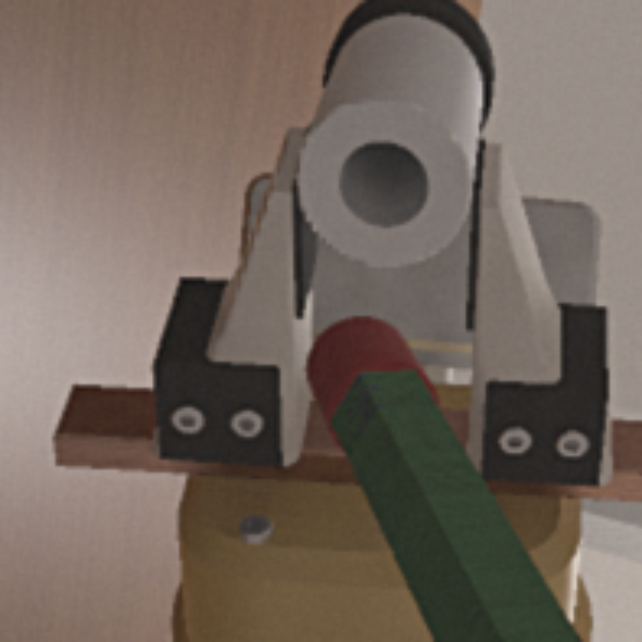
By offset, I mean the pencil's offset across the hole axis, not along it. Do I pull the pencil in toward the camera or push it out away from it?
Pull it in toward the camera, 1.9 mm.
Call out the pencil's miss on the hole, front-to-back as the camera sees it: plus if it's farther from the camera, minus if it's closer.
+1.9 mm
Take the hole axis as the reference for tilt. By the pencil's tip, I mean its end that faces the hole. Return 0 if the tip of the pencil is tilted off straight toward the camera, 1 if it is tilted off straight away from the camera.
1
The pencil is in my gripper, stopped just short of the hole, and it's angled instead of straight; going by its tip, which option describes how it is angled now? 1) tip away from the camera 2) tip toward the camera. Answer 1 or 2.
1
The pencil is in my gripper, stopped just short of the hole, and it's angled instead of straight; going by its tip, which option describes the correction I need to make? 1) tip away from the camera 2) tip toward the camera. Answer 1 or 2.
2
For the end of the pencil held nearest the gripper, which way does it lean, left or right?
right
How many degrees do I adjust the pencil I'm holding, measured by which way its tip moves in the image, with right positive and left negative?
15°
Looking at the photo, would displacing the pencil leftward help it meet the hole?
Yes
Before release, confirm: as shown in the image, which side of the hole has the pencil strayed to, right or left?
Right
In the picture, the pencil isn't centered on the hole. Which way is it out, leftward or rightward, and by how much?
Rightward, 1.7 mm
